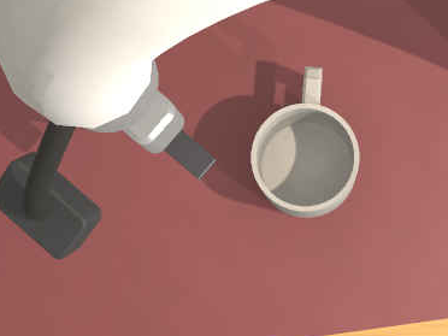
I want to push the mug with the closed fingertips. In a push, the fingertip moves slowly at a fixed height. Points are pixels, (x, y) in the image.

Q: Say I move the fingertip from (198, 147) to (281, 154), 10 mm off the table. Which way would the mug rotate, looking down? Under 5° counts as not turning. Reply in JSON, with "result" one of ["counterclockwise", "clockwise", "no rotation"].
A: {"result": "no rotation"}
